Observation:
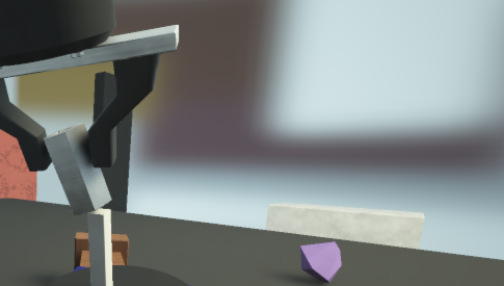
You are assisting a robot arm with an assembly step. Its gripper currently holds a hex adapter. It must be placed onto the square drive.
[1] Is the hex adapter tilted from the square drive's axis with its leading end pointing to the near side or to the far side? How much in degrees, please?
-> 2° to the far side
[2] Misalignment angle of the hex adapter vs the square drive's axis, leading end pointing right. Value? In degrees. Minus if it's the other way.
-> 18
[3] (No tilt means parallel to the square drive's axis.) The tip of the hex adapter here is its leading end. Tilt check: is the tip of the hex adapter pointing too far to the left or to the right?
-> right
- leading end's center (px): [91, 205]
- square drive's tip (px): [98, 211]
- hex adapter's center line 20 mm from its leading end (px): [77, 169]
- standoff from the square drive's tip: 3 mm
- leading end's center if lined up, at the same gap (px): [98, 205]
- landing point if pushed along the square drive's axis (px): [91, 211]
